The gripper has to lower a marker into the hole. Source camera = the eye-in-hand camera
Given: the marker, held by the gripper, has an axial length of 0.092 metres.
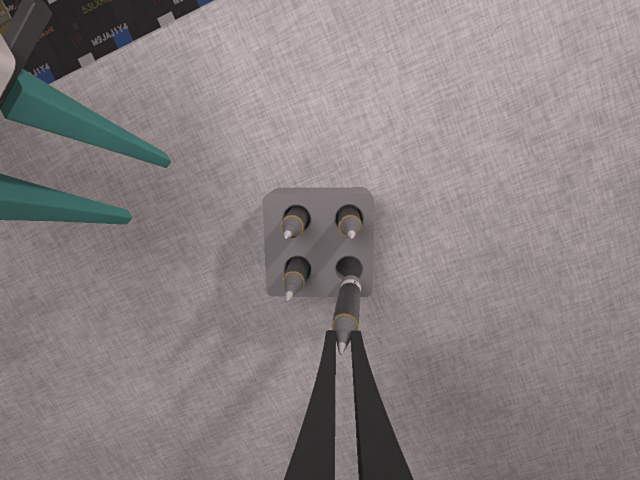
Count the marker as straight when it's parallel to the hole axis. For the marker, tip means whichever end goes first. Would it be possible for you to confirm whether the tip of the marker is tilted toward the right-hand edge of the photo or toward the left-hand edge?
It is tilted toward the right-hand edge.
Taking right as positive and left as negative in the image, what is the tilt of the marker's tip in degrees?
4°
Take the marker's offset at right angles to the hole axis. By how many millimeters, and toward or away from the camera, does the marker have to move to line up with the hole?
9 mm toward the camera.
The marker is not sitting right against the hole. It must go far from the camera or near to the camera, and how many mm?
Near to the camera, by 9 mm.
